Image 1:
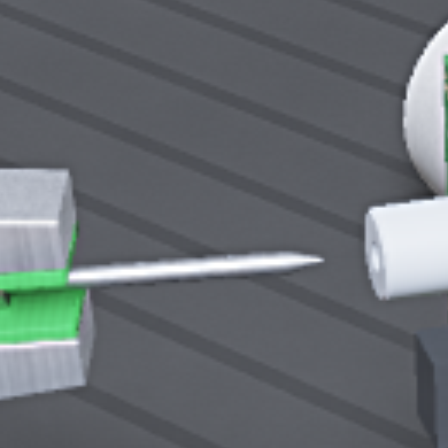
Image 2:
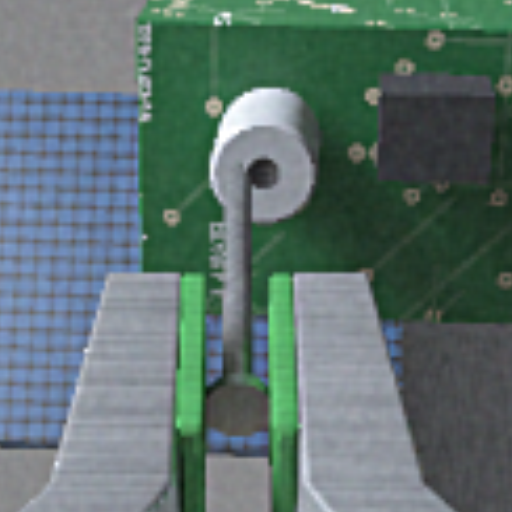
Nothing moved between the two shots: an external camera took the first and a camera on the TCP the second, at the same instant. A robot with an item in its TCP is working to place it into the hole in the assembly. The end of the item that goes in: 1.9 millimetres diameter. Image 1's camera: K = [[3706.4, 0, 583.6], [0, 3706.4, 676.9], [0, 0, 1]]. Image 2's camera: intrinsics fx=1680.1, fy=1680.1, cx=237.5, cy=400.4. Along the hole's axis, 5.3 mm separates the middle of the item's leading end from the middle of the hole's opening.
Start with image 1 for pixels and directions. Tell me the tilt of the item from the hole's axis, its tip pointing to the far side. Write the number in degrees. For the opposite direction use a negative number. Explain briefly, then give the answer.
If it were straight, the item would be seen about 79° from end-on
It's seen about 95° from end-on
Its rear end leans 95 - 79 = 16° to the far side, so its tip points to the near side
Final answer: -16
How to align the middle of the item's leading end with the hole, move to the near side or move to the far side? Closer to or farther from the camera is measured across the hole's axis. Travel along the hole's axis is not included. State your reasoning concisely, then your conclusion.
Image 1: tip at (321, 259), hole at (375, 255)
Image 2: tip at (238, 160), hole at (263, 173)
Let g be the gap along the axis, d the offset away from image 1's camera, and s the offset downward in image 1
s ≈ -0.3 mm
In image 1 it looks 4.6 mm out along the axis: 0.98 g + 0.2 d = 4.6
In image 2 it looks -0.6 mm out along the axis: 0.28 g + 0.77 d - 0.58 s = -0.6
Solving: g = 5.3 mm, d = -2.9 mm
Final answer: Far side
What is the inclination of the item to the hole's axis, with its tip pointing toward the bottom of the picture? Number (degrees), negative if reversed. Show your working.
Tip at (321, 259)
20 mm back along its center line: (94, 276)
If it were straight, that would be at (95, 292)
The difference has a component of 15.9 px toward the top of the picture
At about 11.61 px/mm, that's 15.9 / 11.61 = 1.4 mm
Its rear end leans asin(1.4 / 20) = 4° that way, so its tip points toward the bottom of the picture
Final answer: 4
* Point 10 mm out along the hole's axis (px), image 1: (264, 271)
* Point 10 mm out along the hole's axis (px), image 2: (256, 212)
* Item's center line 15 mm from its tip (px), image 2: (238, 278)
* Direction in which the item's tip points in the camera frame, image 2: [0.00, -0.64, 0.77]
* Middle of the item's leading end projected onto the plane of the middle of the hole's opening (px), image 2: (242, 141)
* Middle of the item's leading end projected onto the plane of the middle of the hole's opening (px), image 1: (381, 251)
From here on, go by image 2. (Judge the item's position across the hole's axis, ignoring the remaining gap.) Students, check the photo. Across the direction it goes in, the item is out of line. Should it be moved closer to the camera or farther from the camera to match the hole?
Farther
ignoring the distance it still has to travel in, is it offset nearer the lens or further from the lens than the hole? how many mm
nearer the lens, 2.1 mm
